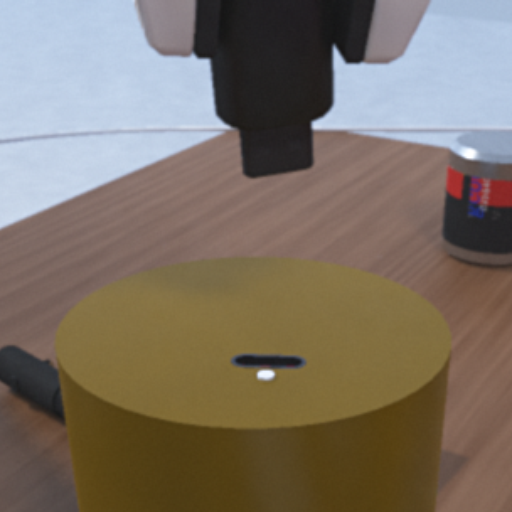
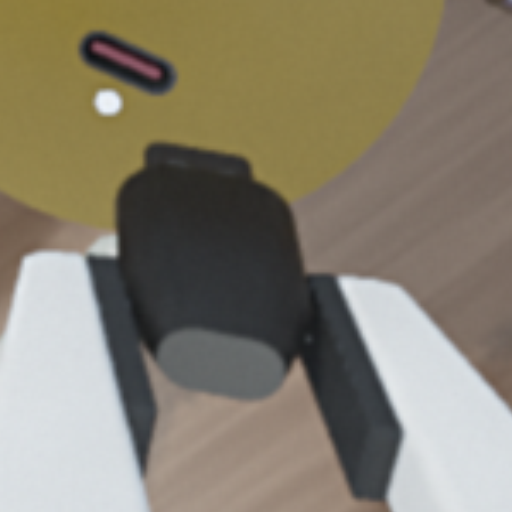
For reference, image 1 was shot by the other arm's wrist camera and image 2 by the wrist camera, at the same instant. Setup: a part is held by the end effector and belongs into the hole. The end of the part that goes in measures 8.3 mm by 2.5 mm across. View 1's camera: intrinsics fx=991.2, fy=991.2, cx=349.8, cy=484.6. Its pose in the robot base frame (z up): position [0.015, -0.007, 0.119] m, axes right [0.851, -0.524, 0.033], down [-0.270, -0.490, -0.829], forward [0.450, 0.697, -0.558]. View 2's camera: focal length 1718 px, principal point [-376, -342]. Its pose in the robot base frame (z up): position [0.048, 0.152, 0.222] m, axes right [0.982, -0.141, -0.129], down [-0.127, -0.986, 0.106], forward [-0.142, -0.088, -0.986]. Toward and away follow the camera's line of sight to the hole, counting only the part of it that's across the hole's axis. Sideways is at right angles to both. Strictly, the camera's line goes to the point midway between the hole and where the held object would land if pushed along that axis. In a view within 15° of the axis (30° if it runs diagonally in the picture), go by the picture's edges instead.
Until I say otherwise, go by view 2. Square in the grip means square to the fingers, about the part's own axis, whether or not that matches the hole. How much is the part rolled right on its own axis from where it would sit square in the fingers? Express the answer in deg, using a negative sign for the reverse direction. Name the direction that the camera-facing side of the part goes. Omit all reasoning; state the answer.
0

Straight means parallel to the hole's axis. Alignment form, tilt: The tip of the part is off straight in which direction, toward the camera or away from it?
The tip is off straight by 7° toward the camera.

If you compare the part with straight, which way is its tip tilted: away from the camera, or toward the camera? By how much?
Toward the camera, 7 degrees

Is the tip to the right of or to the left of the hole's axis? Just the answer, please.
Right

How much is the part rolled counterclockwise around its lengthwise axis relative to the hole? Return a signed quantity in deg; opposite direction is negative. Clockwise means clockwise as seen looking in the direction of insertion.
19

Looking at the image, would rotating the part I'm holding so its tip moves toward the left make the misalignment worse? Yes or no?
No

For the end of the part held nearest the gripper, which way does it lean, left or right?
left
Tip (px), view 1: [278, 169]
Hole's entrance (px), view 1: [268, 361]
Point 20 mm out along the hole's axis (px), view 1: [266, 205]
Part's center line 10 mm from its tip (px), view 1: [273, 83]
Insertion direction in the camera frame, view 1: [-0.03, 0.83, 0.56]
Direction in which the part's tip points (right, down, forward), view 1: [0.00, 0.68, 0.73]
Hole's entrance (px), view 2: [127, 63]
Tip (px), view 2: [197, 159]
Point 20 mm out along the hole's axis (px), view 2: [166, 145]
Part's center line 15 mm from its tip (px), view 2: [210, 278]
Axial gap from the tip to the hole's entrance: 24 mm
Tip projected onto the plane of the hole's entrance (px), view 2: [146, 59]
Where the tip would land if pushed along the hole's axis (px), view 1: [279, 358]

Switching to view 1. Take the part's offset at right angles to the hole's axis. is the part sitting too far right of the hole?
yes
